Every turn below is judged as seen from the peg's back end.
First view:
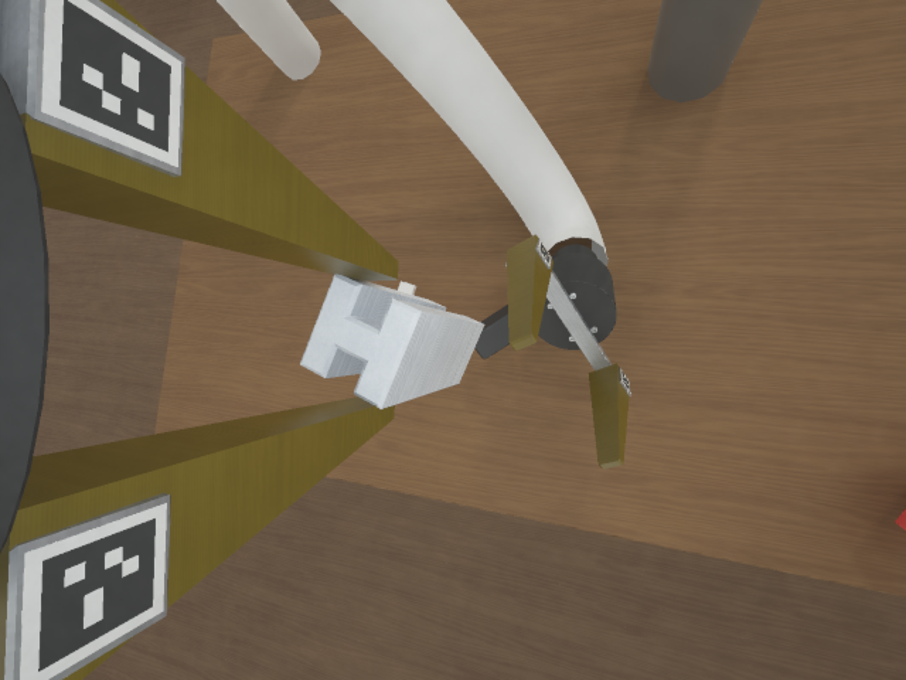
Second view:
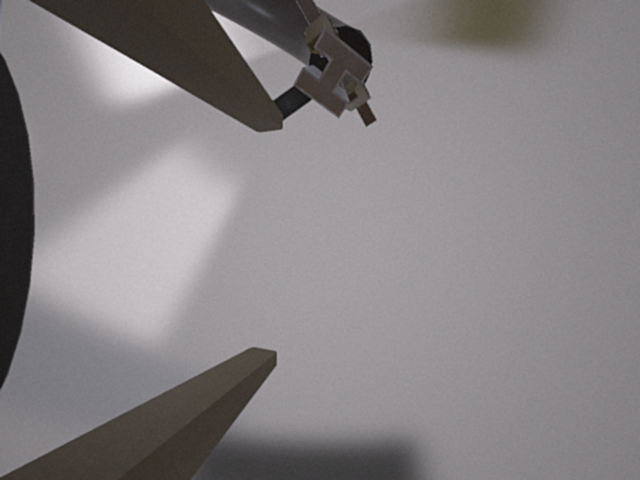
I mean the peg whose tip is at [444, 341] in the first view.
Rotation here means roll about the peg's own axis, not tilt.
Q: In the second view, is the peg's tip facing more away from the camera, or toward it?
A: Toward
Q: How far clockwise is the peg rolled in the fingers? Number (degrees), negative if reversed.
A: 23
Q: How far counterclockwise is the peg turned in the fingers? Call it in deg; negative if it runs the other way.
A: -23
